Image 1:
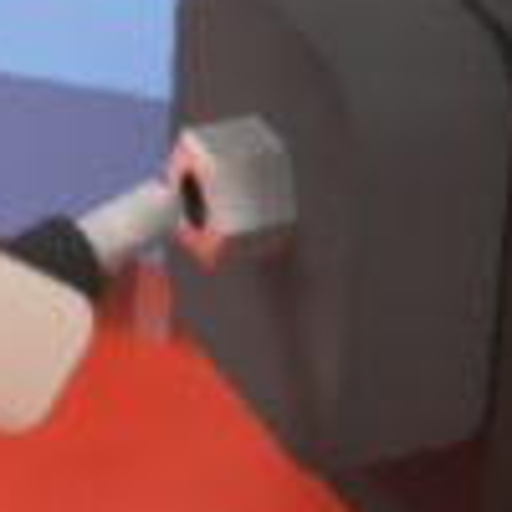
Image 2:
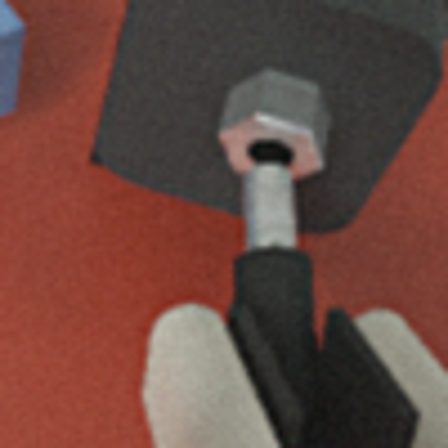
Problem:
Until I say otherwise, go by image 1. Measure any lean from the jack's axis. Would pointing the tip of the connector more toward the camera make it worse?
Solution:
No
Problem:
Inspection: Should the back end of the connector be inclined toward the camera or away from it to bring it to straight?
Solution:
The back end should be inclined 8° away from the camera.
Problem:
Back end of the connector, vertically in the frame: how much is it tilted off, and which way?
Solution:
15°, down
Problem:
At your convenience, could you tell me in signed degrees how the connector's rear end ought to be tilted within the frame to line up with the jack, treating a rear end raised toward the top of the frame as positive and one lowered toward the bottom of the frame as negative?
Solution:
+15°
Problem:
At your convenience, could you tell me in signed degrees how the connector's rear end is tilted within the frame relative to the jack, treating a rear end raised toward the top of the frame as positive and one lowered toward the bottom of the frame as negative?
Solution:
-15°
